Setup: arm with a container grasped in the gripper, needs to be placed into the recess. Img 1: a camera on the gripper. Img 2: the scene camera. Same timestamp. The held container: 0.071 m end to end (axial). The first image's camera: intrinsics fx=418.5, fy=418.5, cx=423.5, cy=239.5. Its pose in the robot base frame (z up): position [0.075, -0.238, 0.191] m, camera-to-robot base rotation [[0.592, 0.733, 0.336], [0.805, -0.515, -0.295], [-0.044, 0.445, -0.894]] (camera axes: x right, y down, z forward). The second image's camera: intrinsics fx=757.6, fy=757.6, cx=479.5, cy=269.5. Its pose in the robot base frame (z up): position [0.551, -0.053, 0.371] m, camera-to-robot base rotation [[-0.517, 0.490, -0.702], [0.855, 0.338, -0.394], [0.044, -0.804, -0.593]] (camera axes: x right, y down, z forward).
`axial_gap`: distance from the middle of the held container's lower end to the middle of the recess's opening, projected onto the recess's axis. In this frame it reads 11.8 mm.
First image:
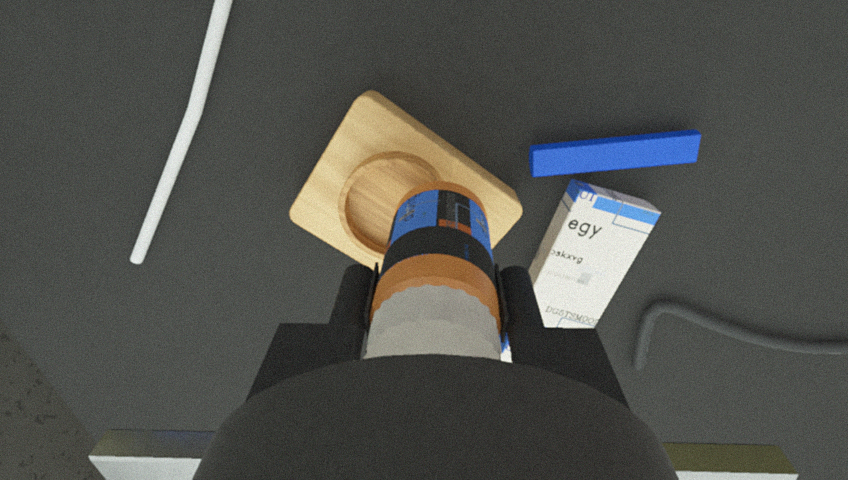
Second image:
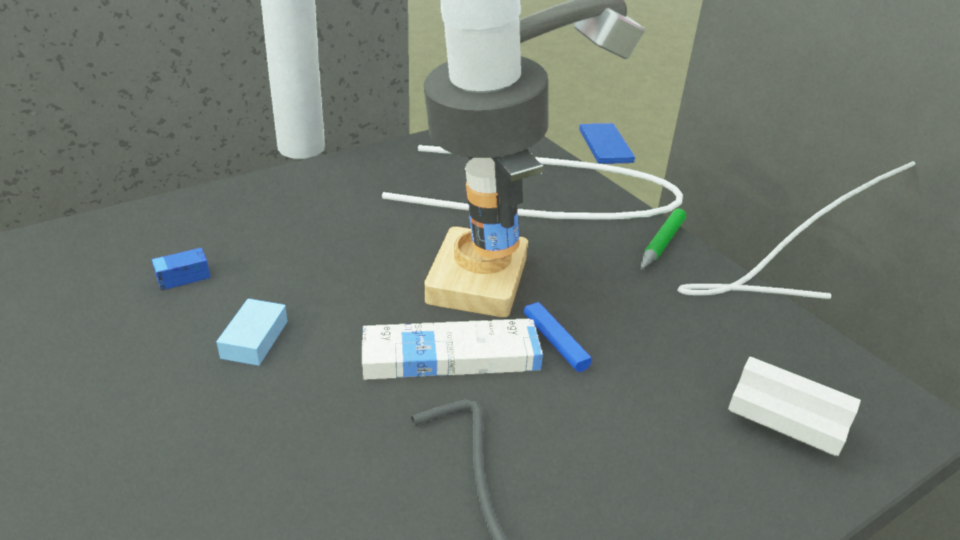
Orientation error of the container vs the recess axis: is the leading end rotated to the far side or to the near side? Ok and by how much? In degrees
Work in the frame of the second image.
Far side, 2 degrees
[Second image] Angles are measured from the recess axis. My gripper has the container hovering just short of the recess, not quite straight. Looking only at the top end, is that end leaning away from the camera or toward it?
Toward the camera.
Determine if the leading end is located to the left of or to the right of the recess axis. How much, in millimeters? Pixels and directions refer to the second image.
Right, 10.2 mm
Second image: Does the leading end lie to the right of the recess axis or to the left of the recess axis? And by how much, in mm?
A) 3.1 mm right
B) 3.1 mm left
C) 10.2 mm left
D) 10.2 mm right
D
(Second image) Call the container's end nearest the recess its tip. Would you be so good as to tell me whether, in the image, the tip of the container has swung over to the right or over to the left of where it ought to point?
It has swung 7° over to the right.
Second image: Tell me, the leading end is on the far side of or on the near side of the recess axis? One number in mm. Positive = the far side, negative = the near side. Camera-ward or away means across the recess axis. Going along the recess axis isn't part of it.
-17.0
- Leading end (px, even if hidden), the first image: (440, 220)
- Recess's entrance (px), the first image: (393, 213)
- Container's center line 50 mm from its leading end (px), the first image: (435, 310)
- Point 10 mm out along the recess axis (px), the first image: (390, 222)
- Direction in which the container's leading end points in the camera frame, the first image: [0.06, -0.56, 0.83]
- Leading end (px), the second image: (496, 245)
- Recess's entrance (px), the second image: (483, 245)
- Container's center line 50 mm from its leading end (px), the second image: (491, 190)
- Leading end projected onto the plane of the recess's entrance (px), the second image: (495, 258)
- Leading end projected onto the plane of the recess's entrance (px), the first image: (440, 209)
